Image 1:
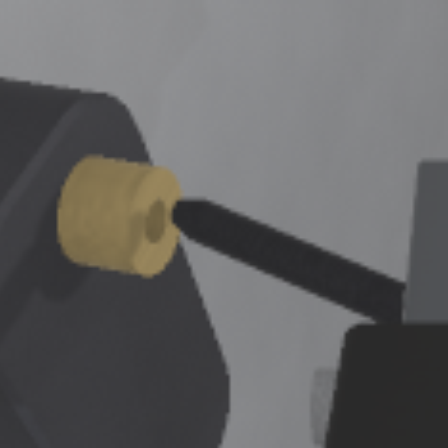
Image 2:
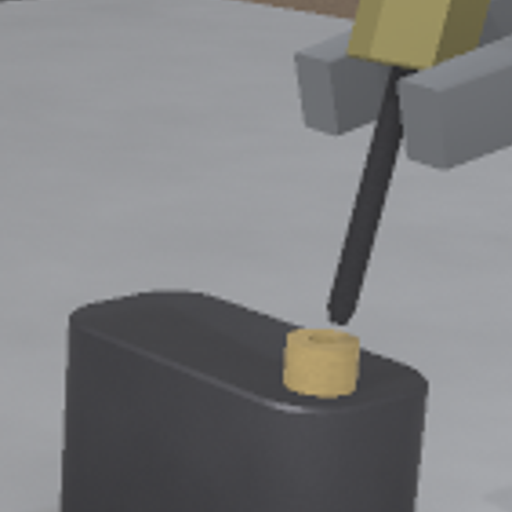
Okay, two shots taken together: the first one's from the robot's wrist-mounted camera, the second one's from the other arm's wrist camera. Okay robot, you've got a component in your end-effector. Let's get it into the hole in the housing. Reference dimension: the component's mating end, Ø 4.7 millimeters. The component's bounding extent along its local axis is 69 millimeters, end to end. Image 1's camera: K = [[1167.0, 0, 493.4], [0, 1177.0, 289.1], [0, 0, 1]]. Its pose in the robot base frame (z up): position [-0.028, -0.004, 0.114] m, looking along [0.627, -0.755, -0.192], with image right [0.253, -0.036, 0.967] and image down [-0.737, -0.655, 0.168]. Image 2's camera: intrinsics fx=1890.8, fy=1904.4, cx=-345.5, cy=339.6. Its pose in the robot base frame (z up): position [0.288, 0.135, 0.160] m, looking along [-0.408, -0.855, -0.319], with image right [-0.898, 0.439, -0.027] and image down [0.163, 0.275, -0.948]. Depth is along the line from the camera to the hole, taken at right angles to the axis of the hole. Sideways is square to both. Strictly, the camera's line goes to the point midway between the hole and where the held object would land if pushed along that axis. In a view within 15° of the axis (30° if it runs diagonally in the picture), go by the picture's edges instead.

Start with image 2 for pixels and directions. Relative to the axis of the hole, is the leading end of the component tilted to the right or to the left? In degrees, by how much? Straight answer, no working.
left, 9°
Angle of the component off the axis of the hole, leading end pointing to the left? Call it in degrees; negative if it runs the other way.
9
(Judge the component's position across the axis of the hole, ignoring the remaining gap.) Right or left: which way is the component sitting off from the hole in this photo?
right
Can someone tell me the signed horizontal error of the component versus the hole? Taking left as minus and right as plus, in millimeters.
+2.0 mm
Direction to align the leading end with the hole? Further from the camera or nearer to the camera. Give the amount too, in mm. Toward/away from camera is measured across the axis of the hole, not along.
further, 1.6 mm
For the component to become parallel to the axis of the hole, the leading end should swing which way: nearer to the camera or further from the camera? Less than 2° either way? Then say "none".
further
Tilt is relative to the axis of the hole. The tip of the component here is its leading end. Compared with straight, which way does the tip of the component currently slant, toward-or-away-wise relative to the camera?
Toward the camera
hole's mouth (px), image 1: (156, 222)
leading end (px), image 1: (179, 211)
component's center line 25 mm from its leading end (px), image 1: (373, 295)
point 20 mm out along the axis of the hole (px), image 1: (326, 251)
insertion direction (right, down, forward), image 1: [-0.97, -0.17, 0.19]
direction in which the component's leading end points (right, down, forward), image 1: [-0.87, -0.36, 0.33]
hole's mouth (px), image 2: (323, 339)
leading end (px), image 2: (337, 323)
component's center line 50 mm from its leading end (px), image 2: (415, 32)
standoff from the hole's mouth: 3.6 mm
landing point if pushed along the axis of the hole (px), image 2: (335, 343)
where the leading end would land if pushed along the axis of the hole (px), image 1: (149, 206)
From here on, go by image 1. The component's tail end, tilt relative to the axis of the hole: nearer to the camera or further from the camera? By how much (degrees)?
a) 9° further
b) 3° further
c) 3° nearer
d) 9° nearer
d
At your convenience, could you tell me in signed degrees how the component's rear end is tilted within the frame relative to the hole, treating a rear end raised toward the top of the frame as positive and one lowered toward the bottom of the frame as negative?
-11°
